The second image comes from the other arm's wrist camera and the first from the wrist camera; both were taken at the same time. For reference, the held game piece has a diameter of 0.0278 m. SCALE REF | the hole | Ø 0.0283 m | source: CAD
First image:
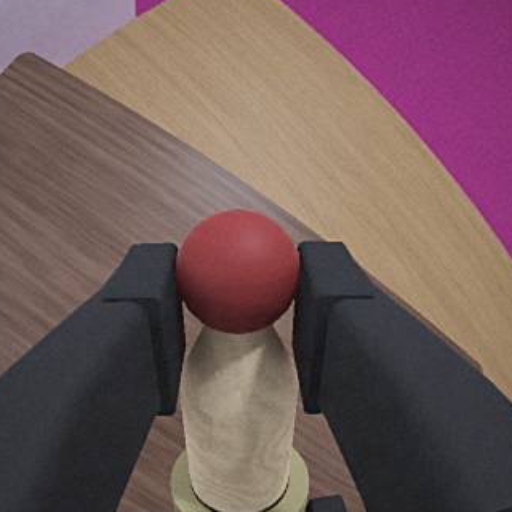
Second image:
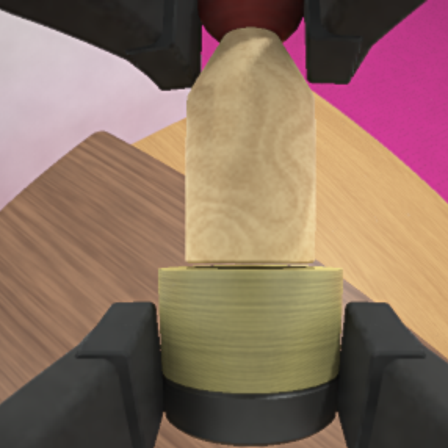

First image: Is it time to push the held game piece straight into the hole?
Yes. It's lined up and straight, so slide it straight in.
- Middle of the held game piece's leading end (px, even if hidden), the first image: (239, 475)
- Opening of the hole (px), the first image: (239, 477)
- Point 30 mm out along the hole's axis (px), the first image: (238, 401)
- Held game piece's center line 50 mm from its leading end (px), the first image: (238, 328)
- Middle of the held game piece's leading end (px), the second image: (250, 261)
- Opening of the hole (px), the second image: (250, 266)
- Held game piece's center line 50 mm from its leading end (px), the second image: (251, 49)
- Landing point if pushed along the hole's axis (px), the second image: (250, 266)
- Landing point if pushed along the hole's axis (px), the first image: (239, 477)
